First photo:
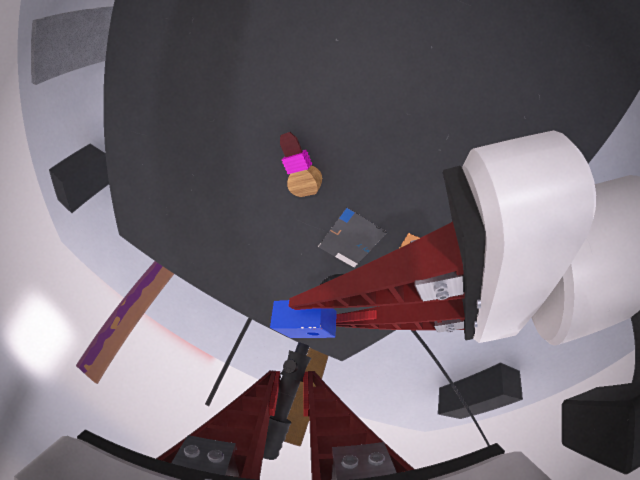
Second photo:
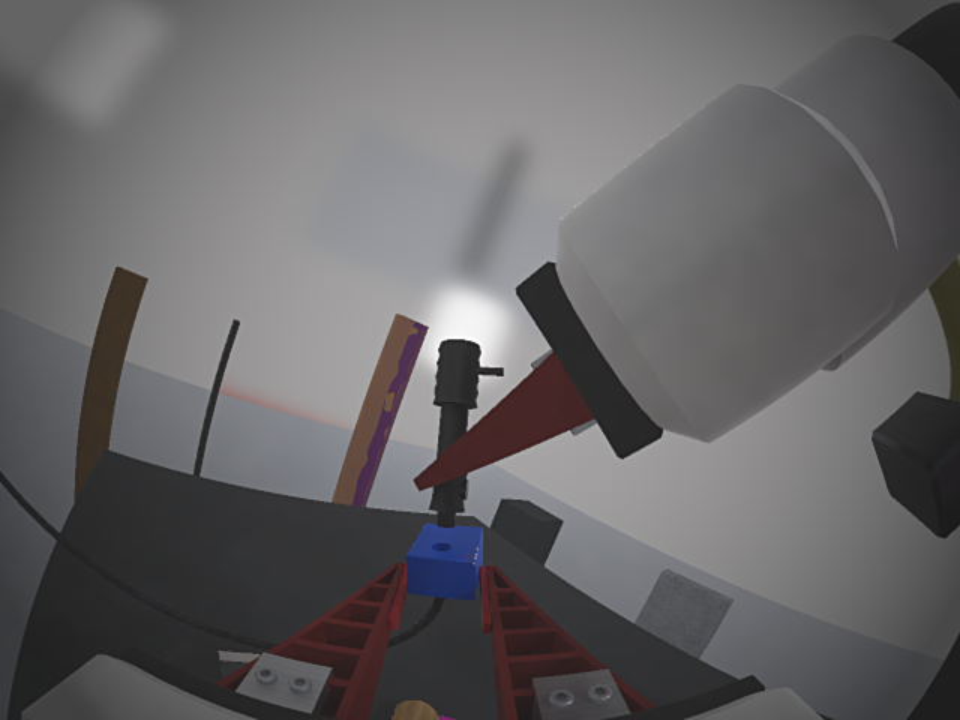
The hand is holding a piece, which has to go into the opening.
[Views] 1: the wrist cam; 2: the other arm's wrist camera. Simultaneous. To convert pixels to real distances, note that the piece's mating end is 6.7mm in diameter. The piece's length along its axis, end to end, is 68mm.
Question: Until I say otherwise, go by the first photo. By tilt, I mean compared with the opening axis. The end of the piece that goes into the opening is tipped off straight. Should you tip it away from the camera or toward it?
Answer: away
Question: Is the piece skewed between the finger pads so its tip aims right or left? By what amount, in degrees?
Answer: 19° right
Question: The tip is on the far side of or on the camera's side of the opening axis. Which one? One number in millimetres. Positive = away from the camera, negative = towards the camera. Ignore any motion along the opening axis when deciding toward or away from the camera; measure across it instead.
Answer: 1.4
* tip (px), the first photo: [303, 344]
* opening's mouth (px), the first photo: [313, 333]
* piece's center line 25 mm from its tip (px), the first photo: [288, 386]
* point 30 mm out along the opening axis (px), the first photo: [308, 387]
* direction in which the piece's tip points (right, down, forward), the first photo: [0.32, -0.82, 0.47]
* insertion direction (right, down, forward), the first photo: [0.07, -0.83, 0.56]
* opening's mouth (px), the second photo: [441, 546]
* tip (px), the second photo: [445, 526]
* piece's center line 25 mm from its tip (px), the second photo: [450, 458]
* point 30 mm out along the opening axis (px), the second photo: [440, 466]
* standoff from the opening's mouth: 6.1 mm
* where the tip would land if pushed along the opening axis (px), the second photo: [445, 541]
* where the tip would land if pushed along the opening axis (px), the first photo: [304, 333]
